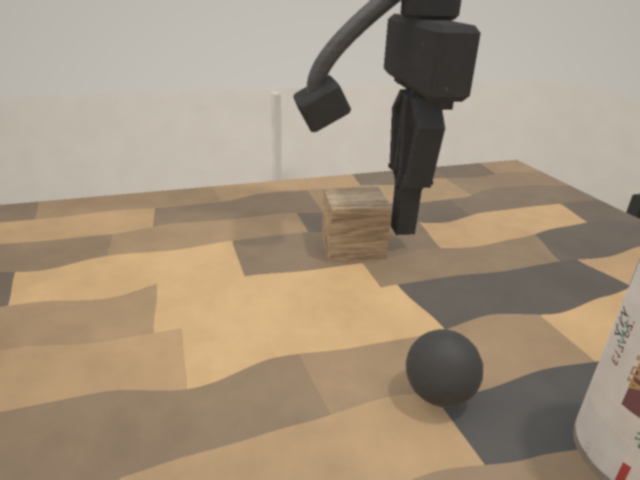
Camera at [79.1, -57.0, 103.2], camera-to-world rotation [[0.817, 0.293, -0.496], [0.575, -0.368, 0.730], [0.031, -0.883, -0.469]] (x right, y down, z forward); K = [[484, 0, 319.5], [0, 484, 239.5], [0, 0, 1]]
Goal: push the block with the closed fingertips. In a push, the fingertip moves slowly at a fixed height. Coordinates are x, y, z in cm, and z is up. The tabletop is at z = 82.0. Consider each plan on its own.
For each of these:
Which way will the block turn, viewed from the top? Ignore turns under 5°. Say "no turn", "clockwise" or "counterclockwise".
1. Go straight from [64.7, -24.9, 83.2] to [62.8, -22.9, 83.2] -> counterclockwise
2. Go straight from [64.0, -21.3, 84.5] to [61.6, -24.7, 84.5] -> clockwise
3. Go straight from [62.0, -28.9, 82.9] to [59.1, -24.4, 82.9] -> clockwise
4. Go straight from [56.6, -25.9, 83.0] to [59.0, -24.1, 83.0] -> no turn
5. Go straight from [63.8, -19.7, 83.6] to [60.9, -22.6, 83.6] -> no turn
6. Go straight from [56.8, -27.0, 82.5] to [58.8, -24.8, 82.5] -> no turn
